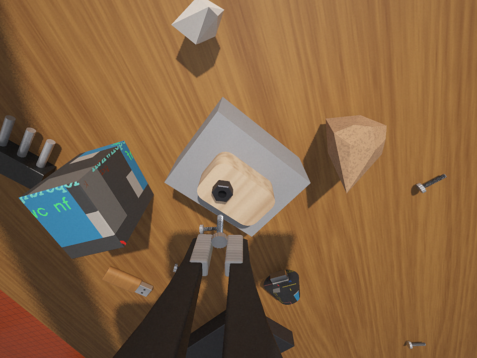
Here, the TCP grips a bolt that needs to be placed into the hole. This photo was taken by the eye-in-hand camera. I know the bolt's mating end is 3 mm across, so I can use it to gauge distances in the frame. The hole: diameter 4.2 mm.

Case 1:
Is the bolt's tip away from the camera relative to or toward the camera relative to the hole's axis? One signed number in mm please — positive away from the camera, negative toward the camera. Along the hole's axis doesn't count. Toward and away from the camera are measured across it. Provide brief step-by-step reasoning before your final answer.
Tip at [220, 217], hole at [222, 194]
Gap along the axis ≈ 3.4 mm
Pushed straight in, it lands at [220, 212]
Its miss has a component of 18.5 px away from the camera
Scale that way ≈ 1.68 px/mm
Offset = 18.5 / 1.68 = 11.0 mm
So: 11.0

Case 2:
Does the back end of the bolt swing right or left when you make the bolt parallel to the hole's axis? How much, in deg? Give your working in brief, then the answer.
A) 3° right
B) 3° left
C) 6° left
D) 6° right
Tip at [220, 217]
10 mm back along its center line: [219, 230]
If it were straight, that would be at [218, 230]
The difference has a component of 1.3 px right
At about 2.22 px/mm, that's 1.3 / 2.22 = 0.6 mm
Its back end leans asin(0.6 / 10) = 3° that way, so its tip points left
So: B
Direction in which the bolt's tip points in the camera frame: [-0.04, -0.49, 0.87]
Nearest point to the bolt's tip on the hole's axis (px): [221, 198]
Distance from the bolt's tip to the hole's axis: 11.0 mm
